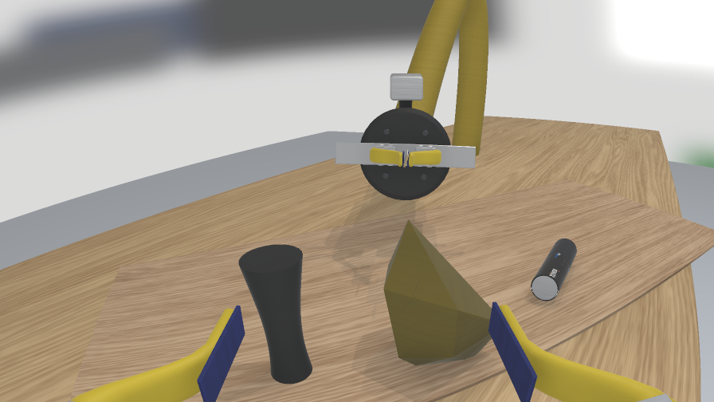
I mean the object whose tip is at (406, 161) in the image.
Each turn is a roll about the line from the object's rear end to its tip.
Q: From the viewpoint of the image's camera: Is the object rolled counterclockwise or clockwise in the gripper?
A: clockwise
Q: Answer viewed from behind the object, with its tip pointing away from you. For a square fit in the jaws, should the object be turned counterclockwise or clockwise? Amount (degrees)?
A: 16° clockwise
